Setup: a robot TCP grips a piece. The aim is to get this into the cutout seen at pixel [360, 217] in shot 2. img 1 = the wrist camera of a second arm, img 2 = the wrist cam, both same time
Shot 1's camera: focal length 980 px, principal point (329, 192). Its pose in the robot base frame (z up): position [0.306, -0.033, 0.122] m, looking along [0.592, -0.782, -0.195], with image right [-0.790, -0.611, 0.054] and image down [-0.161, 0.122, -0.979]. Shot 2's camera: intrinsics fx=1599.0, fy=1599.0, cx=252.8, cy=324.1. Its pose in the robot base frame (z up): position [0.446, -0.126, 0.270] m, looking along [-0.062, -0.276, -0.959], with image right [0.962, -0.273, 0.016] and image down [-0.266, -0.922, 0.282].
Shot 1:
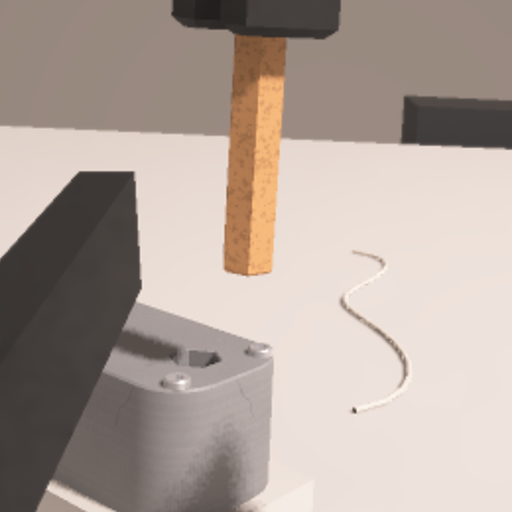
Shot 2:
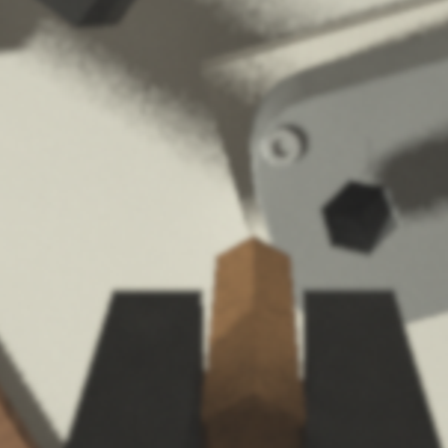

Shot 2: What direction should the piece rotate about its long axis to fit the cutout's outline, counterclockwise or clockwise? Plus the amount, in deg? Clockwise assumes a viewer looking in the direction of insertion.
16° counterclockwise
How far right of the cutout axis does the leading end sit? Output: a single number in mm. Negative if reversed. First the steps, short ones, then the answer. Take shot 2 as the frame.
Leading end at (253, 275), cutout at (360, 217)
Gap along the axis ≈ 24.0 mm
Pushed straight in, it lands at (250, 233)
Its miss has a component of 110.1 px left
Scale that way ≈ 6.86 px/mm
Offset = 110.1 / 6.86 = 16.0 mm
Answer: -16.0
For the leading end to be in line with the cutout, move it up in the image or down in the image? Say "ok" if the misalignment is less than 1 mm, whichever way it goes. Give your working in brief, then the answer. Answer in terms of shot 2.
Leading end at (253, 275), cutout at (360, 217)
Gap along the axis ≈ 24.0 mm
Pushed straight in, it lands at (250, 233)
Its miss has a component of 15.5 px down in the image
Scale that way ≈ 6.71 px/mm
Offset = 15.5 / 6.71 = 2.3 mm
Answer: Up
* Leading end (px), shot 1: (247, 269)
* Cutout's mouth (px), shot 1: (195, 357)
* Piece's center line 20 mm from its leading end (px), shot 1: (252, 173)
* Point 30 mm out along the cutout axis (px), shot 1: (199, 225)
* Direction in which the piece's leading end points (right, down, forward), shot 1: [-0.07, 0.98, 0.20]
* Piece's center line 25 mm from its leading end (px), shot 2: (253, 332)
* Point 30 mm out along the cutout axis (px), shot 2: (379, 269)
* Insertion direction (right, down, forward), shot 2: [-0.02, -0.28, 0.96]
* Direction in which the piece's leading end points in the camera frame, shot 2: [0.00, -0.29, 0.96]
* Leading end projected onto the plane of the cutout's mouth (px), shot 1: (242, 380)
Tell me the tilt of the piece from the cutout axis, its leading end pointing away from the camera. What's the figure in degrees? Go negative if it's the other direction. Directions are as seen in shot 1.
0
